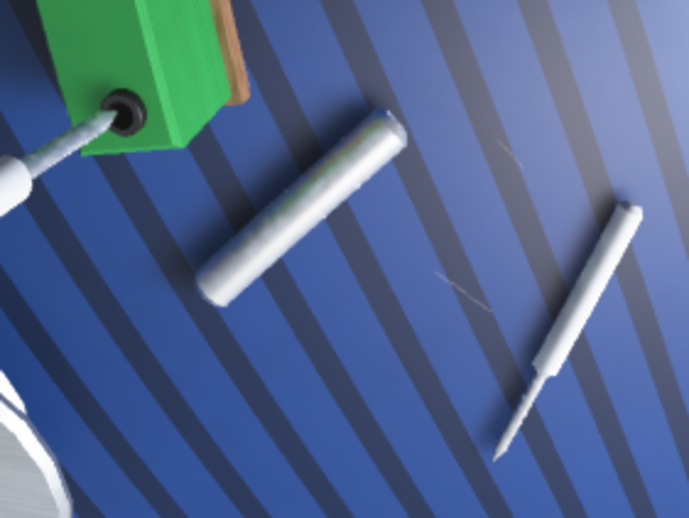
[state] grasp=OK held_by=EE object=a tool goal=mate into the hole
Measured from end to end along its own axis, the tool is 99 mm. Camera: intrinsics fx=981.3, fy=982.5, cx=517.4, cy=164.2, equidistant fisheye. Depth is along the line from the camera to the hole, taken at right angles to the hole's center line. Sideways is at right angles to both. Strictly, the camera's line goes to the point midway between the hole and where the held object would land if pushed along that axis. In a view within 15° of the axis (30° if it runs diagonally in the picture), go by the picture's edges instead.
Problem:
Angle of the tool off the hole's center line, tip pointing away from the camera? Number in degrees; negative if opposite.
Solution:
+5
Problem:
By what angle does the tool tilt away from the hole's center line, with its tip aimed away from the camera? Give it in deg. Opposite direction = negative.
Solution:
+5
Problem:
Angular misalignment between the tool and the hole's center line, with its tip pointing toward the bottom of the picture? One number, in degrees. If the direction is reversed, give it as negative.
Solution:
+5
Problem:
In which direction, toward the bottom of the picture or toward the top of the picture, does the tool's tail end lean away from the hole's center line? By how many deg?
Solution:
up, 5°
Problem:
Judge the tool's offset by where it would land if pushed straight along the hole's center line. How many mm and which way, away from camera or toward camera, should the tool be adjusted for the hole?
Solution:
5.1 mm away from the camera.
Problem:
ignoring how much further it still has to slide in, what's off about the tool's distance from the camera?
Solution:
it's too close
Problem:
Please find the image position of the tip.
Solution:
(115, 112)
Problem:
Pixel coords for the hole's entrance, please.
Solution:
(120, 115)
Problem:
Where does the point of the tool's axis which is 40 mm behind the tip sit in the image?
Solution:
(8, 181)
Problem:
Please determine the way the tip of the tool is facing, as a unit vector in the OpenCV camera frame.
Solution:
[0.10, -0.33, 0.94]
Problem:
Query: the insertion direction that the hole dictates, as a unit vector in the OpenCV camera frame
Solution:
[0.11, -0.45, 0.89]
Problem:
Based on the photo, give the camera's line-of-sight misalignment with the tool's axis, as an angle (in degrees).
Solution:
33°
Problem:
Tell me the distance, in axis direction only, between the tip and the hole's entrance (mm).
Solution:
7.3 mm
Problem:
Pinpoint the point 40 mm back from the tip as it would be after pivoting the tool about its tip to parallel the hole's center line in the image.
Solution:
(13, 207)
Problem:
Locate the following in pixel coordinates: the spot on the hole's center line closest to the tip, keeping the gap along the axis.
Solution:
(104, 130)
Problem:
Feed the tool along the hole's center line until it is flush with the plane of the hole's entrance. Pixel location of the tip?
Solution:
(130, 98)
